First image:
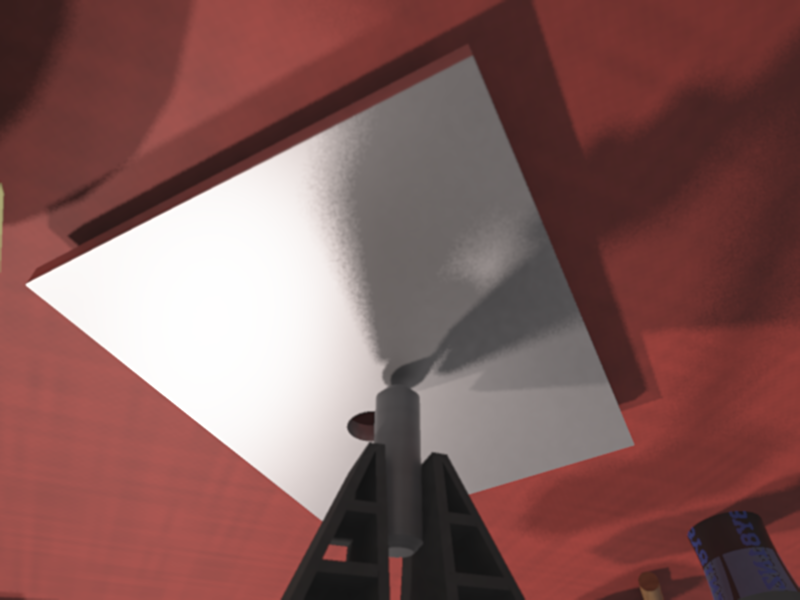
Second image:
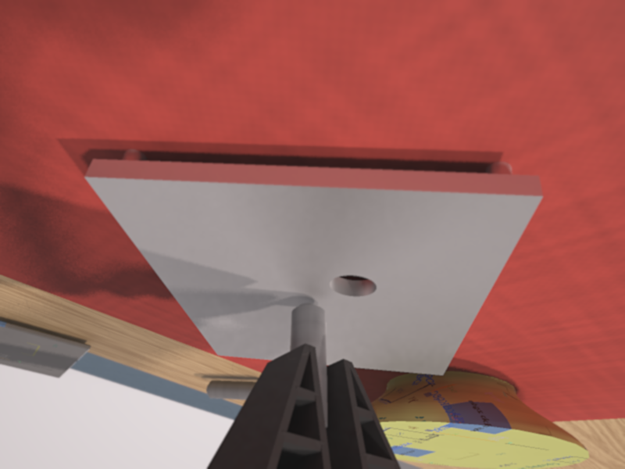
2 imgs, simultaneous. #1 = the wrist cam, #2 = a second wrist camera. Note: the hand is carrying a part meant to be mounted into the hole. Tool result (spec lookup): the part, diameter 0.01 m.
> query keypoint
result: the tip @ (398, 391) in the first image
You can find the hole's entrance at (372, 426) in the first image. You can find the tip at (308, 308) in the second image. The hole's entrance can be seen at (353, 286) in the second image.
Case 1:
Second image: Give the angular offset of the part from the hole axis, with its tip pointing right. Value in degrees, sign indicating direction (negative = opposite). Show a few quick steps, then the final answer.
Tip at (308, 308)
10 mm back along its center line: (308, 339)
If it were straight, that would be at (304, 341)
The difference has a component of 3.7 px right
At about 3.58 px/mm, that's 3.7 / 3.58 = 1.0 mm
Its tail end leans asin(1.0 / 10) = 6° that way, so its tip points left
Final answer: -6

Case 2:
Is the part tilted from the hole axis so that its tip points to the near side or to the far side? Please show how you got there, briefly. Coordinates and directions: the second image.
If it were straight, the part would be seen about 67° from end-on
It's seen about 60° from end-on
Its tail end leans 67 - 60 = 7° to the near side, so its tip points to the far side
Final answer: far side

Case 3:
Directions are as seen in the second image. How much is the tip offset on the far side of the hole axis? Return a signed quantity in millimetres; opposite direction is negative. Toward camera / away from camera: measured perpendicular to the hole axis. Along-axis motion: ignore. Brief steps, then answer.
The second image: tip at (308, 308), hole at (353, 286)
The first image: tip at (398, 391), hole at (372, 426)
Let g be the gap along the axis, d the offset away from the second image's camera, and s the offset to the right in the second image
s ≈ -11.8 mm
In the second image it looks 7.4 mm out along the axis: 0.9 g + 0.44 d + 0.02 s = 7.4
In the first image it looks -7.6 mm out along the axis: 0.81 g - 0.54 d + 0.23 s = -7.6
Solving: g = 2.3 mm, d = 12.6 mm
Final answer: 12.6
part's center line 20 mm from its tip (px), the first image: (397, 476)
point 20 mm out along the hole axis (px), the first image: (373, 501)
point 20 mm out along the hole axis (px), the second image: (347, 359)
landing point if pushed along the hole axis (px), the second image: (309, 300)
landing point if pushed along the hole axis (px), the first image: (397, 383)
